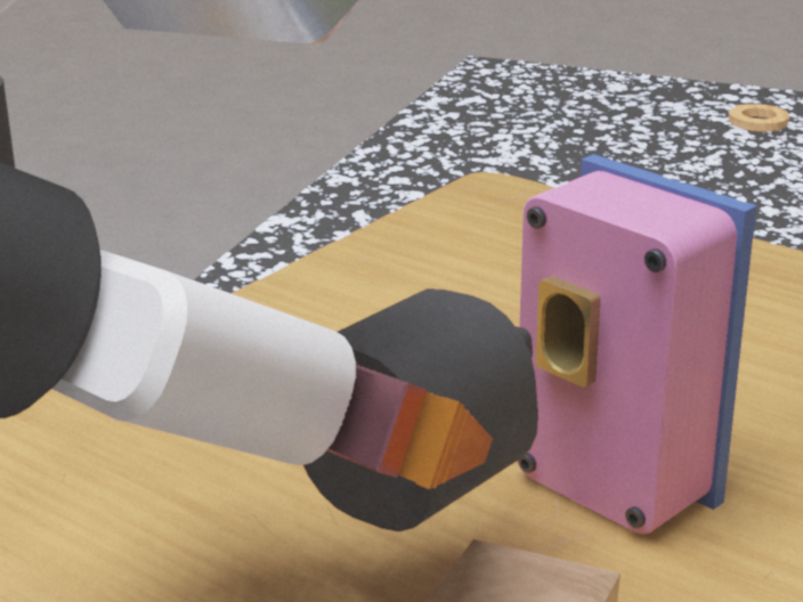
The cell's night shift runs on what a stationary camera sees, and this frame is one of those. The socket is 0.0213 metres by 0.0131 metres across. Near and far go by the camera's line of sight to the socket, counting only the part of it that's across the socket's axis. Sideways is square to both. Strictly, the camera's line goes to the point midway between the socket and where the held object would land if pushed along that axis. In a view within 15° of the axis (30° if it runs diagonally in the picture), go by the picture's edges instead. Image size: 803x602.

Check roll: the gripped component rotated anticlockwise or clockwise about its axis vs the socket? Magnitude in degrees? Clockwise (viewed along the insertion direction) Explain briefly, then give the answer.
Across its tip, its midline runs from (522, 327) to (525, 360)
Matched to the socket, that would run from (524, 328) to (523, 359)
So it's rolled about 8° anticlockwise
Answer: 8° anticlockwise
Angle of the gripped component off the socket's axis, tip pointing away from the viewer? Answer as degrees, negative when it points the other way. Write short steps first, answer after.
If it were straight, the gripped component would be seen about 48° from end-on
It's seen about 45° from end-on
Its tail end leans 48 - 45 = 3° toward the viewer, so its tip points away from the viewer
Answer: 3
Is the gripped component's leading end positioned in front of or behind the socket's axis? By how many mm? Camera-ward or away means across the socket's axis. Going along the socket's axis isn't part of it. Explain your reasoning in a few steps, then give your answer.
Tip at (524, 343), socket at (562, 334)
Gap along the axis ≈ 11.4 mm
Pushed straight in, it lands at (553, 329)
Its miss has a component of 5.8 px away from the viewer
Scale that way ≈ 2.72 px/mm
Offset = 5.8 / 2.72 = 2.1 mm
Answer: 2.1 mm behind
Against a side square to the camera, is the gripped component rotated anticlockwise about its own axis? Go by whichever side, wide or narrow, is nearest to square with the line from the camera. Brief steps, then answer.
Across its tip, its midline runs from (522, 327) to (525, 360)
Square to the camera, that would run from (515, 328) to (532, 359)
So it's rolled about 33° clockwise
Answer: no
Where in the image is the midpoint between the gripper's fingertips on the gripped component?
(401, 417)
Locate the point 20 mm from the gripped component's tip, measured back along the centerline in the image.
(473, 372)
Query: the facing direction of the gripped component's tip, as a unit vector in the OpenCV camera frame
[0.66, -0.32, 0.68]
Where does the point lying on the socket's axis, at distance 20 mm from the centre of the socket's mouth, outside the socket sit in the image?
(510, 360)
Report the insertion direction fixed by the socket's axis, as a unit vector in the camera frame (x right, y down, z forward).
[0.70, -0.31, 0.64]
